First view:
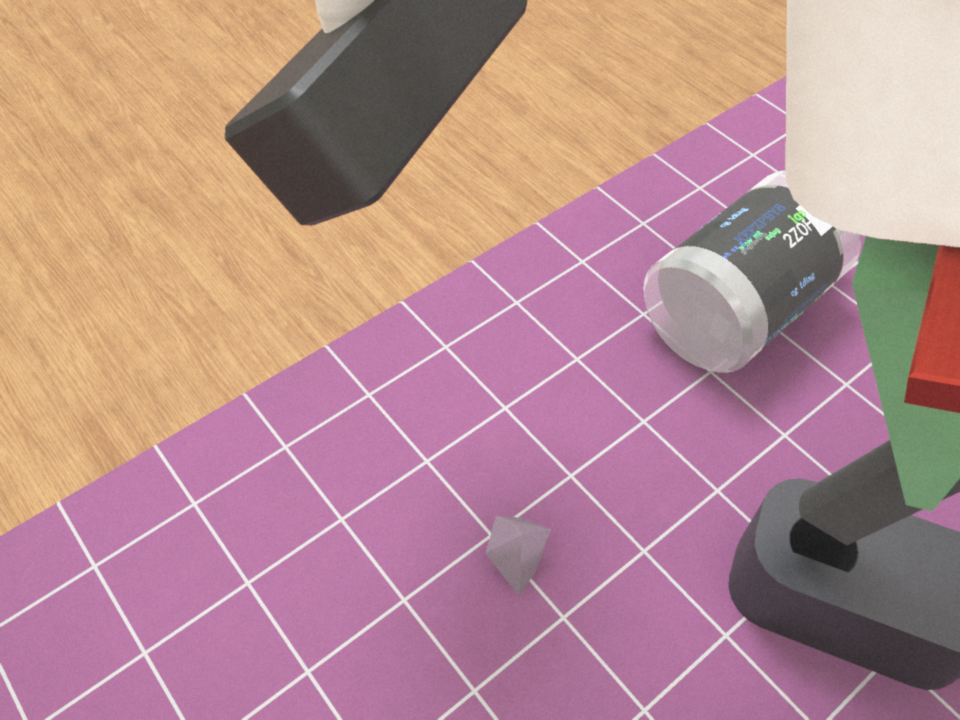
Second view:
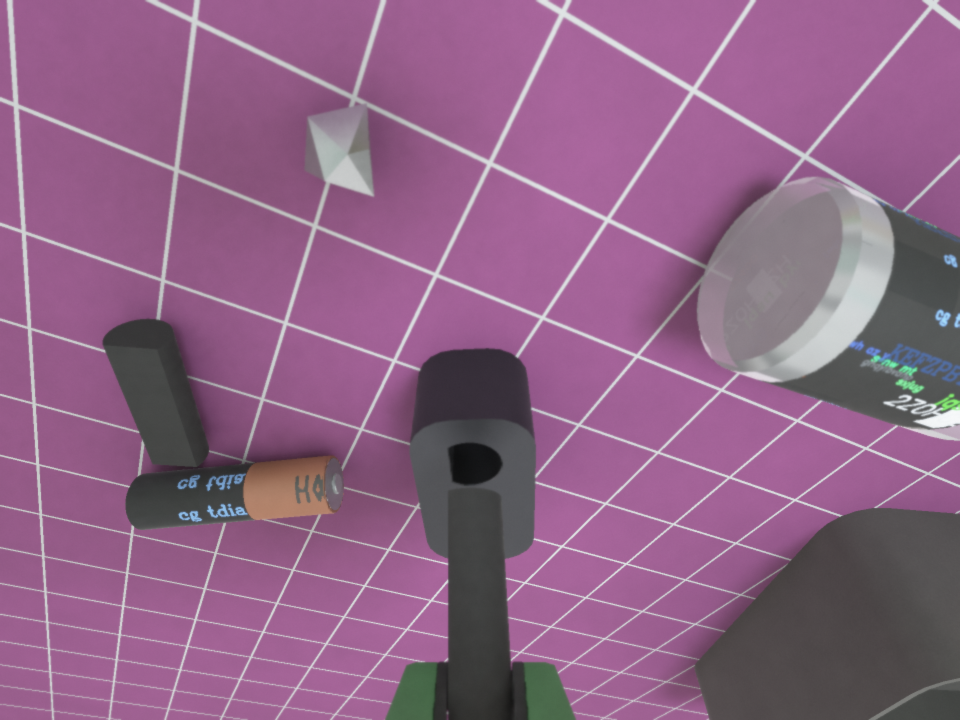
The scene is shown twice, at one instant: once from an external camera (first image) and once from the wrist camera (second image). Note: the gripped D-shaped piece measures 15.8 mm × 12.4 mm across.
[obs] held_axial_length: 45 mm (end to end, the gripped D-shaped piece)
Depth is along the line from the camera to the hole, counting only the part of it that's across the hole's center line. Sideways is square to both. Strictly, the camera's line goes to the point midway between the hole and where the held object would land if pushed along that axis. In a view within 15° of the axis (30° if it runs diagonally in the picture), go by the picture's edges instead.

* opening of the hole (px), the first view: [824, 544]
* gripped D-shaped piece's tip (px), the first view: [827, 516]
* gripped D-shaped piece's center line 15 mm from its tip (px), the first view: [868, 494]
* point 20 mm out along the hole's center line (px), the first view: [852, 508]
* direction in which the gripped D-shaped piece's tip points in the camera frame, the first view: [-0.29, 0.48, 0.83]
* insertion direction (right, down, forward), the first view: [-0.01, 0.59, 0.81]
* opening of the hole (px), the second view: [469, 465]
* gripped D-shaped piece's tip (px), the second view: [468, 499]
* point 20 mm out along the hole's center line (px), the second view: [469, 532]
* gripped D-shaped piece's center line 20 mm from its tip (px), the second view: [470, 589]
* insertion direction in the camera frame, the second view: [-0.01, -0.63, 0.78]
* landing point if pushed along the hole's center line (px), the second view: [468, 456]
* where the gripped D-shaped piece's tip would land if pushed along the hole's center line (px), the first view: [810, 539]

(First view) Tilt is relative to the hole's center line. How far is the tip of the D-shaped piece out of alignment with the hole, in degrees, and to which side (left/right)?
16 degrees, left

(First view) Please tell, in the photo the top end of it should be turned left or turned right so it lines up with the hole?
left

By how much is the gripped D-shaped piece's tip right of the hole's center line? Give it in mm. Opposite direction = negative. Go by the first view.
-3

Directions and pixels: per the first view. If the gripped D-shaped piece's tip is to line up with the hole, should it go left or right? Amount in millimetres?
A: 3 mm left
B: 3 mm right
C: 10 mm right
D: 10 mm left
B
